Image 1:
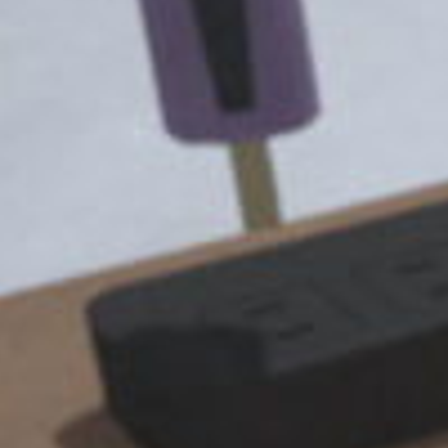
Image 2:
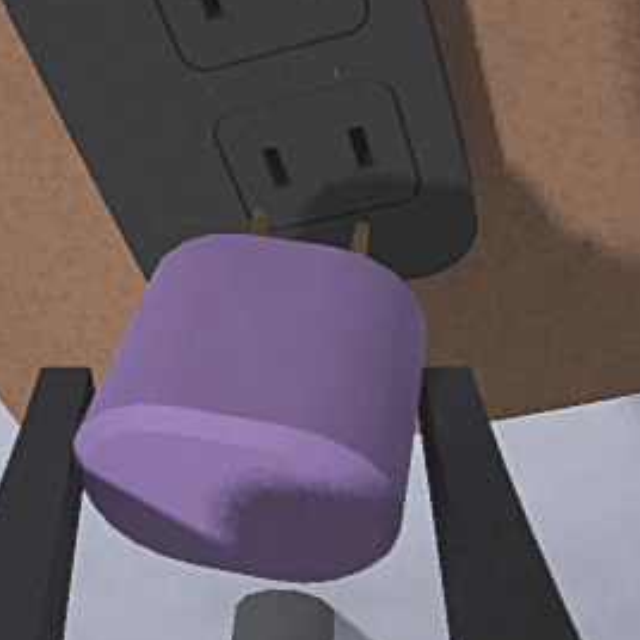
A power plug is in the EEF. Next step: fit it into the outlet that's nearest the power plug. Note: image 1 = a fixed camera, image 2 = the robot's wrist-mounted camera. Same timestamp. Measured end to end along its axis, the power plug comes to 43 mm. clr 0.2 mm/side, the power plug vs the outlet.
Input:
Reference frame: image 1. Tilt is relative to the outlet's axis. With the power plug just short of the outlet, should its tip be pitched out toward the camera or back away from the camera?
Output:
Back away from the camera

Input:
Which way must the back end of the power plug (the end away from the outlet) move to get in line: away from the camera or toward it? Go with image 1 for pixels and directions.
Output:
Toward it
